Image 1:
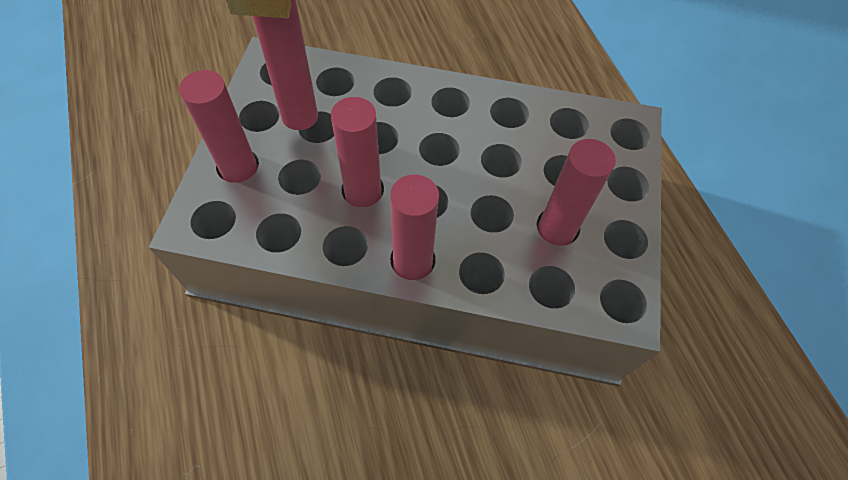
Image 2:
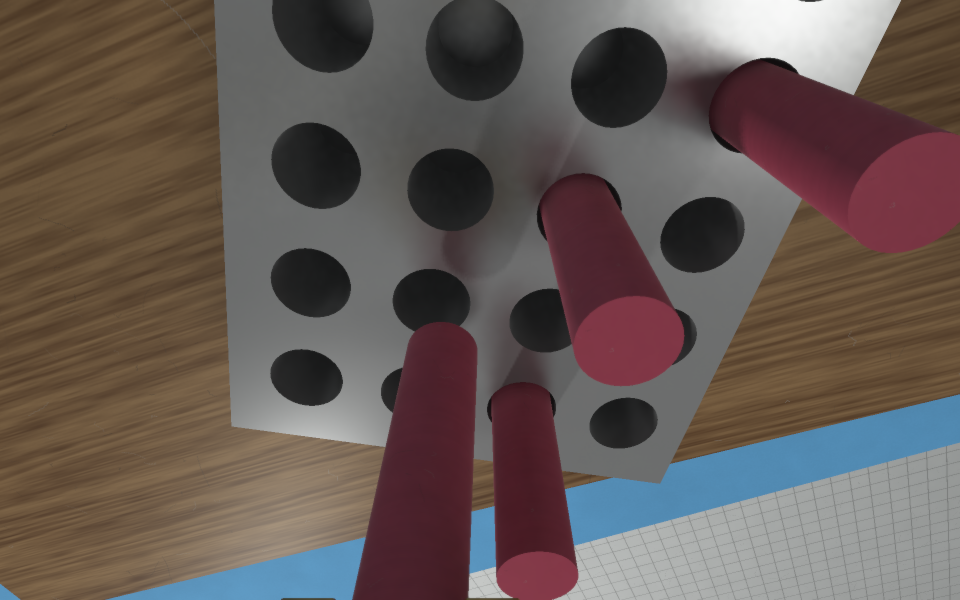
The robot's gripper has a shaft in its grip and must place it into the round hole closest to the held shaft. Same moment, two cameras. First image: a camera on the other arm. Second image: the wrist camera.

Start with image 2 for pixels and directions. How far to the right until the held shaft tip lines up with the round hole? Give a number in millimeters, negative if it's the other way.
-4.0

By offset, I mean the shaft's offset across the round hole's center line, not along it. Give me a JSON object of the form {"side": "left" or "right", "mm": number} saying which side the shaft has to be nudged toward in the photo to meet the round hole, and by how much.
{"side": "left", "mm": 4.0}

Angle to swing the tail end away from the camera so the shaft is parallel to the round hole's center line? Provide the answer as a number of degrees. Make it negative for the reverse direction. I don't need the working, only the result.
0

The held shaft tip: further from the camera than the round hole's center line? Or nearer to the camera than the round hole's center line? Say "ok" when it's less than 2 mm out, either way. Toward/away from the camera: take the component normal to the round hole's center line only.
further
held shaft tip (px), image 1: (299, 116)
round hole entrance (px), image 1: (318, 126)
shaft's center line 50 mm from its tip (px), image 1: (279, 30)
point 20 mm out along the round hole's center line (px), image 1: (312, 98)
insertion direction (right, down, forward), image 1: [-0.03, 0.47, 0.88]
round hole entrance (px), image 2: (431, 303)
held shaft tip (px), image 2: (442, 351)
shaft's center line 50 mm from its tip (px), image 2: (420, 523)
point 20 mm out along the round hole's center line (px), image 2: (425, 349)
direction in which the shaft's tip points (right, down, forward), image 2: [0.02, -0.51, 0.86]
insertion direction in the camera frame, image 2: [0.00, -0.51, 0.86]
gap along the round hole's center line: 11.5 mm
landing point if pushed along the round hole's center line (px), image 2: (444, 325)
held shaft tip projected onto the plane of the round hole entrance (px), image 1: (303, 131)

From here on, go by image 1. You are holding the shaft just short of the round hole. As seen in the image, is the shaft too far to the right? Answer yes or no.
No

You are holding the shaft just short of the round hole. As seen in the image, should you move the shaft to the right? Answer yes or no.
Yes
